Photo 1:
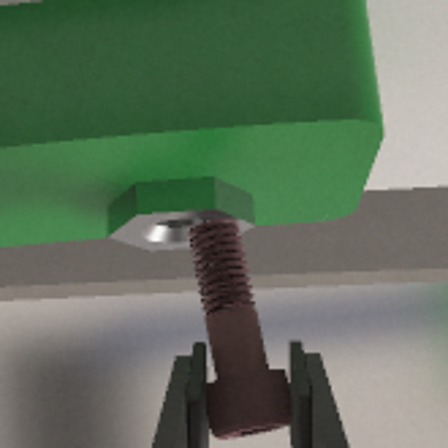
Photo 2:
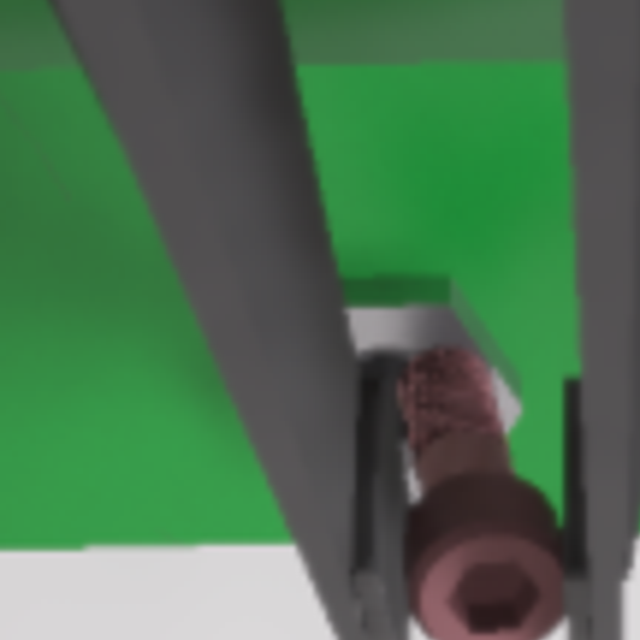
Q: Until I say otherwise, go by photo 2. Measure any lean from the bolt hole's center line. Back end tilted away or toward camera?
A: toward

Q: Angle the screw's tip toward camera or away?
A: toward

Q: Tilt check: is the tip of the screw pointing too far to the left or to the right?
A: left

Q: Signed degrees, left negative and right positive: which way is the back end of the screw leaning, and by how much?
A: +7°

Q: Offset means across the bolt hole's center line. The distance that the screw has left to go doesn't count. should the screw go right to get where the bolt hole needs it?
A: no

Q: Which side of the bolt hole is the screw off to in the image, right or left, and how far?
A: Right, 4.6 mm

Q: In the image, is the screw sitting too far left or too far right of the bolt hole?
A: Right

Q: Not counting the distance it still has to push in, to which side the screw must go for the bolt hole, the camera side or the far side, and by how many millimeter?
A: To the far side, 3.2 mm.

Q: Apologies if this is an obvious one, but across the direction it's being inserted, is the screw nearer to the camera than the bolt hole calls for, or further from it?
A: nearer
